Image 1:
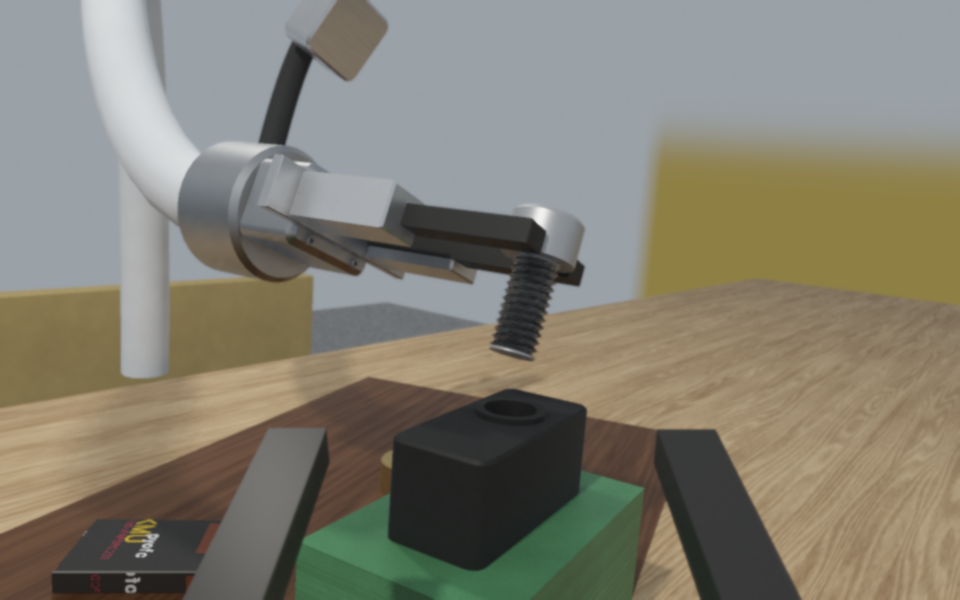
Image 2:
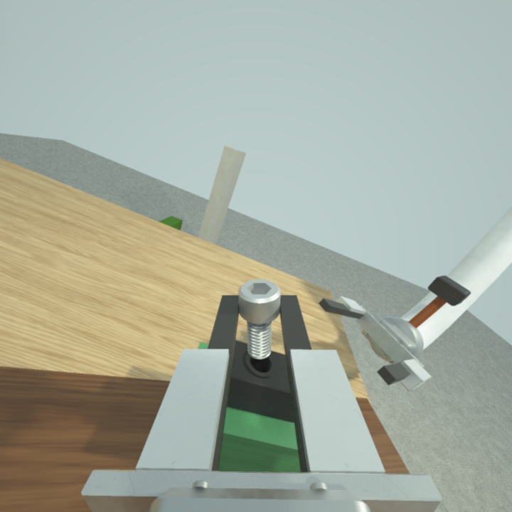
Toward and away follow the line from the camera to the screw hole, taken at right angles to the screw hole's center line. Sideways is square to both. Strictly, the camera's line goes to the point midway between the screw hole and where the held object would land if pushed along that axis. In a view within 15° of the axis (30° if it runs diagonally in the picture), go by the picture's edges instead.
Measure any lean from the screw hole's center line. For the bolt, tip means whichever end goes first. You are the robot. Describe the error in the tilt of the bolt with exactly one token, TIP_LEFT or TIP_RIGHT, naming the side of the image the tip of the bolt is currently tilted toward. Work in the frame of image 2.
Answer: TIP_RIGHT
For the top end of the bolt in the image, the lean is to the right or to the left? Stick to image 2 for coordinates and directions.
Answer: left
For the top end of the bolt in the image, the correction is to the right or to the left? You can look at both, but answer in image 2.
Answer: right
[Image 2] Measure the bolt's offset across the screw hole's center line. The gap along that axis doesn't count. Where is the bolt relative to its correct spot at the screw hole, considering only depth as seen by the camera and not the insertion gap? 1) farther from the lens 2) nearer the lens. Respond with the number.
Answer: 2
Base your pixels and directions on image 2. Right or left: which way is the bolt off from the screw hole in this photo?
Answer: It's off to the left.
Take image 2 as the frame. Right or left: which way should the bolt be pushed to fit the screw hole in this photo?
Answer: It should be pushed to the right.
